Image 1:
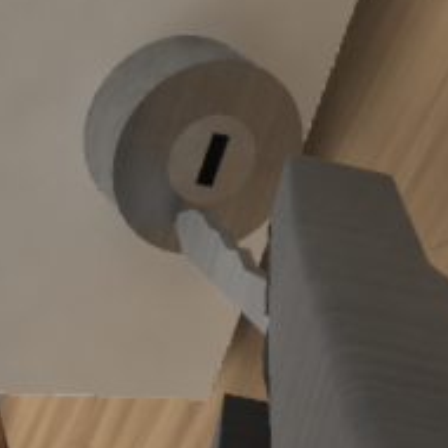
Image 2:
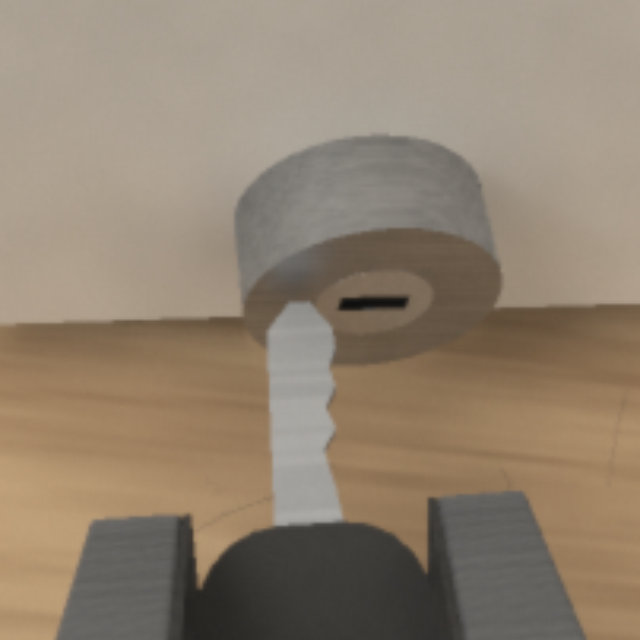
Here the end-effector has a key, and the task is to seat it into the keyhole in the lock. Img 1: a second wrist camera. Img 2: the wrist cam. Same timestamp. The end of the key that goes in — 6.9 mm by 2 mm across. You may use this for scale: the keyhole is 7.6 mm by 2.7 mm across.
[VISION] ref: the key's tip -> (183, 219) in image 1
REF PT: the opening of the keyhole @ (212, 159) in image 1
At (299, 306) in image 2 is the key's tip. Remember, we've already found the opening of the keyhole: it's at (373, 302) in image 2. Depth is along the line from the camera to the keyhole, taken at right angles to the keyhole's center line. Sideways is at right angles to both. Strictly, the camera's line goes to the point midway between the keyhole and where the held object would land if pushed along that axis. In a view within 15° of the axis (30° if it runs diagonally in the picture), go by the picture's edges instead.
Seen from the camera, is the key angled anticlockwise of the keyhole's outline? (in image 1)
Yes
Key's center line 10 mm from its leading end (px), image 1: (222, 256)
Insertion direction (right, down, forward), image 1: [-0.48, -0.34, 0.81]
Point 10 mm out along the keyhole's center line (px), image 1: (245, 189)
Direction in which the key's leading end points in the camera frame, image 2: [-0.07, -0.88, 0.48]
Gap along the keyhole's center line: 1.3 mm
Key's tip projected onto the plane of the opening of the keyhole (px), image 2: (297, 295)
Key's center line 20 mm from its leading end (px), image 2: (309, 497)
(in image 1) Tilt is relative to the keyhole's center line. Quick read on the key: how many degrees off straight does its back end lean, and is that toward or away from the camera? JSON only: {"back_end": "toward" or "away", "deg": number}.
{"back_end": "away", "deg": 8.1}
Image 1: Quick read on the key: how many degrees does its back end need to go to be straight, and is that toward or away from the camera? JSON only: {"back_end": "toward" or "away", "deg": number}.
{"back_end": "toward", "deg": 8.1}
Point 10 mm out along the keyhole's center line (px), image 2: (387, 386)
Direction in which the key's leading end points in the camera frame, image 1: [-0.57, -0.40, 0.72]
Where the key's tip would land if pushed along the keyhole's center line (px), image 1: (179, 215)
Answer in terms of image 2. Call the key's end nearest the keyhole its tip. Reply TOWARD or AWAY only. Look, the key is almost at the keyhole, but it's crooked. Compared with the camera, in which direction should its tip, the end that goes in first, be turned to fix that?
AWAY
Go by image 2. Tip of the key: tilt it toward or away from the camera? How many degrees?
Away, 7.2°
